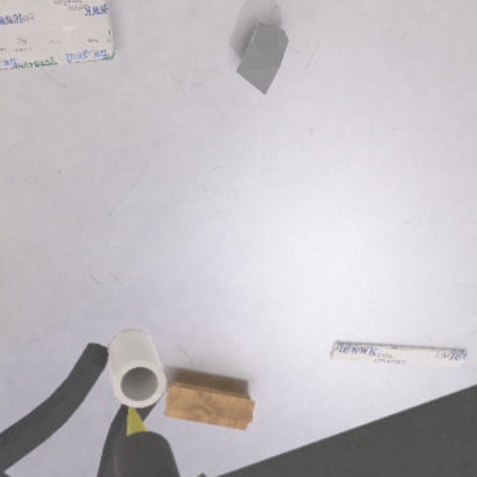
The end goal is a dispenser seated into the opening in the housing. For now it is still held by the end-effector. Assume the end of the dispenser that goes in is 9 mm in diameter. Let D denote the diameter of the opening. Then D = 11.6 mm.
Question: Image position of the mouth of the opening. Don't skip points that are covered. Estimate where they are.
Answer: (139, 384)
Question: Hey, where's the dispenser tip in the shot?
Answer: (131, 409)
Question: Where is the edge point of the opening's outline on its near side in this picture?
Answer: (135, 367)
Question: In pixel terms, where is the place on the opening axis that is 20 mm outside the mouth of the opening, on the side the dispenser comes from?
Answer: (147, 416)
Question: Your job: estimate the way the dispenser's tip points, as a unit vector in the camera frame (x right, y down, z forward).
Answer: [-0.14, -0.41, 0.90]
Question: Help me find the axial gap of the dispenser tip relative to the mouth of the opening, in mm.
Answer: 3 mm
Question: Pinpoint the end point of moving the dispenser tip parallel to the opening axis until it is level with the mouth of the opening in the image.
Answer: (130, 404)
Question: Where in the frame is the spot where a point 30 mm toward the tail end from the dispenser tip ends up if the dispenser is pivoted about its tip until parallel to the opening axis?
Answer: (143, 464)
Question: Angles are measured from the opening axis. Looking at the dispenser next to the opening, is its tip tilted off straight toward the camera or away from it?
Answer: Its tip is tilted off toward the camera.
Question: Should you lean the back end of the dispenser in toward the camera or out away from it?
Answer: toward
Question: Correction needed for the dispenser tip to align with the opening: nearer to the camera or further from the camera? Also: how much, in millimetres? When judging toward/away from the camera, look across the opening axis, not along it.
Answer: nearer, 6 mm
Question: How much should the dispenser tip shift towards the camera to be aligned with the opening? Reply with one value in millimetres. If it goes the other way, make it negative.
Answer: 6
